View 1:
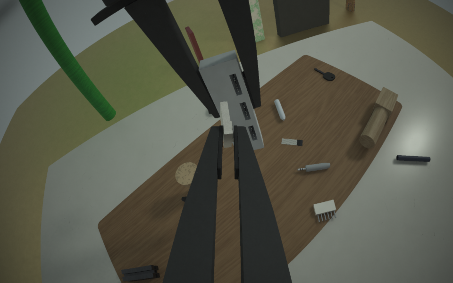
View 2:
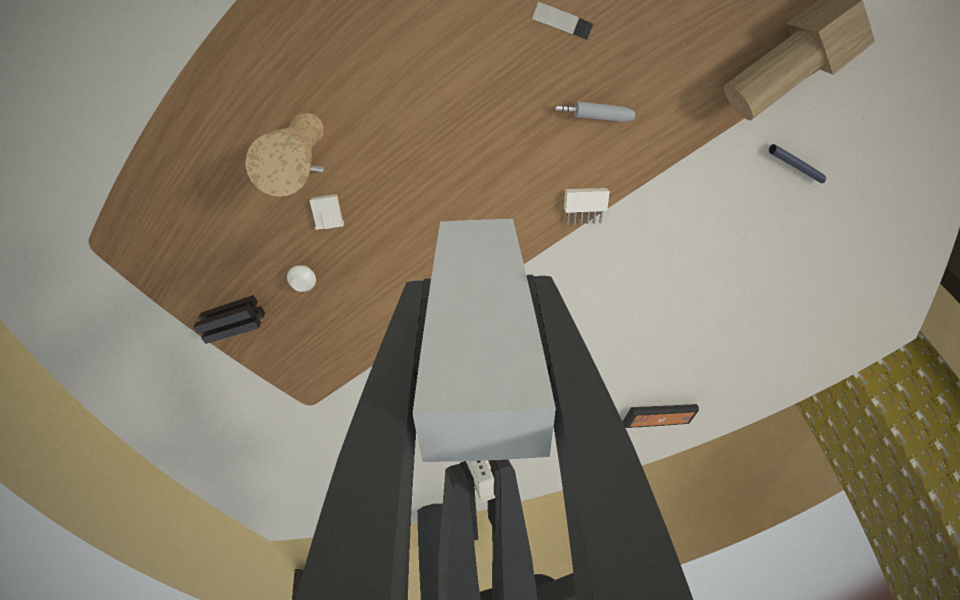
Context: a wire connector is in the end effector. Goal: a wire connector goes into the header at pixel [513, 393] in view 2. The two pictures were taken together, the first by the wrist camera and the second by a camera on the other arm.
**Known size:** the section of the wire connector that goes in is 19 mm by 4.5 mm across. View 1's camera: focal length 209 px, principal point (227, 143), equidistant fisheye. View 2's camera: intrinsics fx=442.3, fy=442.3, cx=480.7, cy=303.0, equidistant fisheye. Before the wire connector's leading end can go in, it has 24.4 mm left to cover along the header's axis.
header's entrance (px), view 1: (236, 84)
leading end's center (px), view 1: (223, 109)
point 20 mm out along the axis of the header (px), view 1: (238, 100)
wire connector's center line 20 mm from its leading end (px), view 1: (227, 136)
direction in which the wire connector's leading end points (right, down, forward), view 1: [-0.13, -0.91, 0.39]
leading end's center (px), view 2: (475, 452)
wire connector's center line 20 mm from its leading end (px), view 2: (477, 470)
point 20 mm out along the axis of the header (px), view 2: (511, 443)
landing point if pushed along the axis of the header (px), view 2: (471, 393)
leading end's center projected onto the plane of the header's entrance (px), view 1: (222, 89)
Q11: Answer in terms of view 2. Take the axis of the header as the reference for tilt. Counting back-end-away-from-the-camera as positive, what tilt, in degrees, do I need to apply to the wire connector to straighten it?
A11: -20 degrees
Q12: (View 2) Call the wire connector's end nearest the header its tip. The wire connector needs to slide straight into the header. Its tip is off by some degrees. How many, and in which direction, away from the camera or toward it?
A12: 20 degrees, toward the camera.
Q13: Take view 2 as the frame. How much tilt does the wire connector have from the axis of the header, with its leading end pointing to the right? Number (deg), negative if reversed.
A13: 1
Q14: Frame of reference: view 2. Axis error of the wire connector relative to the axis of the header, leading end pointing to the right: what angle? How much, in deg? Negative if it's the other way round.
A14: 1
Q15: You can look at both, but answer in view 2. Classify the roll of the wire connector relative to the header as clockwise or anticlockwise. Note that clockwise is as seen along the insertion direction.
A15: clockwise
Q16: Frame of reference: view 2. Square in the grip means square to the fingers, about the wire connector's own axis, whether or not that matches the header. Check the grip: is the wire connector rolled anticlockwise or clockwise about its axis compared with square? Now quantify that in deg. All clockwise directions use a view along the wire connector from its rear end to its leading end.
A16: clockwise, 2°
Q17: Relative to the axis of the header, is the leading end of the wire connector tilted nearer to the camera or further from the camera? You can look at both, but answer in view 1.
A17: nearer
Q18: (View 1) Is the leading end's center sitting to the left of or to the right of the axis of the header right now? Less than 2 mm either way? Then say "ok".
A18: left
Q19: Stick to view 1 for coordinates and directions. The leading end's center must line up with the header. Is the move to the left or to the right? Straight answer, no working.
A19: right
